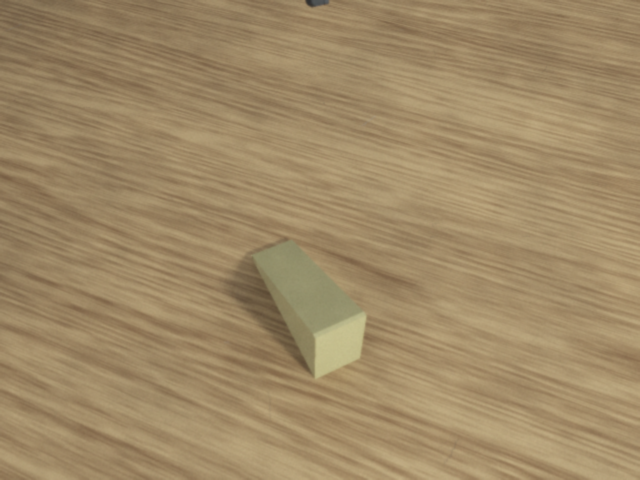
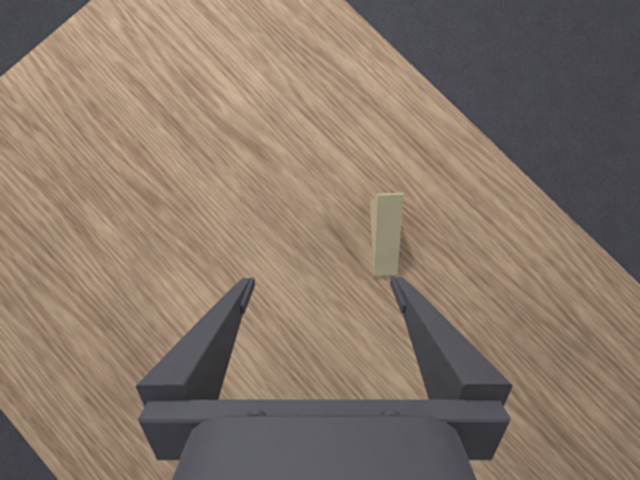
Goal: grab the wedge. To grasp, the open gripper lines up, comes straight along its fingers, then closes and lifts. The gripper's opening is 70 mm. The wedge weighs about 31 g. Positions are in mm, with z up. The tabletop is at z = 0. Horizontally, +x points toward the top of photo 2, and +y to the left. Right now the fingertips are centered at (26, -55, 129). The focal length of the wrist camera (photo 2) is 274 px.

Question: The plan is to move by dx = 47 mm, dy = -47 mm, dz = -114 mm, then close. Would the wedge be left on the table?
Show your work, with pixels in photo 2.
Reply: Open fingertips: (335, 222) and (409, 222)
Their height above the table: 15 mm
Way in: clear.
The fingers overlap it by 12 mm from their tips.
Width at the pads: 22 mm
Once gripped, the pads press on it head-on.
Weight: about 31 g
Center of mass: (385, 226)
The pads can hold that.
Answer: No.

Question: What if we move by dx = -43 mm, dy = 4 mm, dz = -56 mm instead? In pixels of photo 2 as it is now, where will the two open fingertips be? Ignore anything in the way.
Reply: (266, 336) and (365, 335)

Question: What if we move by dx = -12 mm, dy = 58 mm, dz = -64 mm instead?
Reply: (198, 291) and (291, 291)

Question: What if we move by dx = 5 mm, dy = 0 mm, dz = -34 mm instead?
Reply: (268, 269) and (376, 269)

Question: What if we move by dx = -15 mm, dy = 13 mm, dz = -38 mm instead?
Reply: (249, 299) and (356, 298)

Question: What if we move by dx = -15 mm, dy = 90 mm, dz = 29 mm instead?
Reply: (20, 323) and (188, 322)

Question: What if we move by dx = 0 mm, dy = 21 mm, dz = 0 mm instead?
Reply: (215, 281) and (349, 280)

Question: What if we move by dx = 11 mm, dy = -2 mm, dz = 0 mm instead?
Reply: (259, 258) and (393, 258)

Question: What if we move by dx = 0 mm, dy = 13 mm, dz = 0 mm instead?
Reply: (230, 281) and (365, 280)
